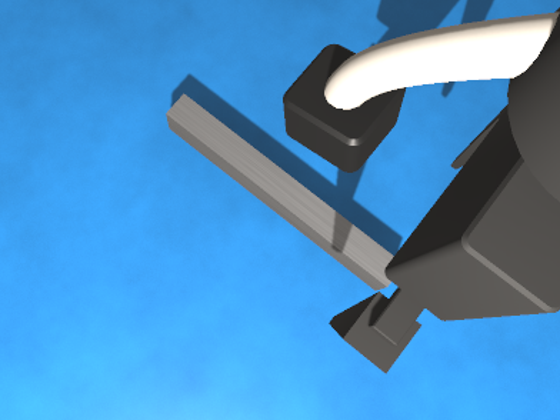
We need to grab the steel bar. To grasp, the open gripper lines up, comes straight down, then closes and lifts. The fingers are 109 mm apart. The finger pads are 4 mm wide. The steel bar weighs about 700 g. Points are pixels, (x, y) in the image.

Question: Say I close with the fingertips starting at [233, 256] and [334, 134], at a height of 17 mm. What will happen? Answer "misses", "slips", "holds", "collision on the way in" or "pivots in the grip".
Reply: holds
